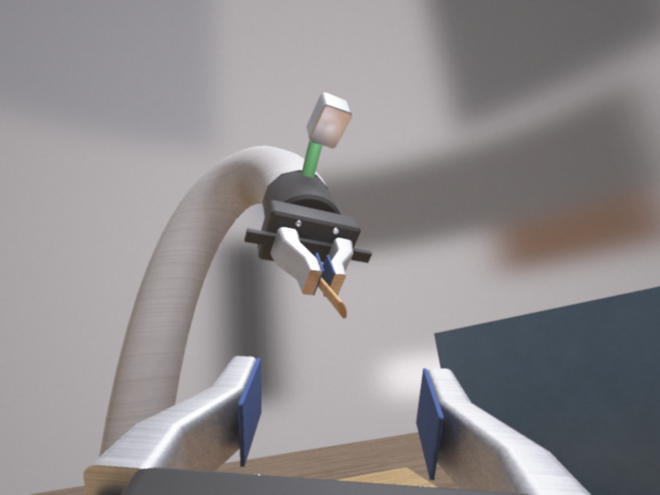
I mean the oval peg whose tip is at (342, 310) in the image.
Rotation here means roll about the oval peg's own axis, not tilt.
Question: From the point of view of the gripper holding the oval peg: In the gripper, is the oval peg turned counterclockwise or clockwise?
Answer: Clockwise
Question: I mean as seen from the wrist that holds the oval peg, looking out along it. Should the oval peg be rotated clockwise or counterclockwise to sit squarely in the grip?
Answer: Counterclockwise
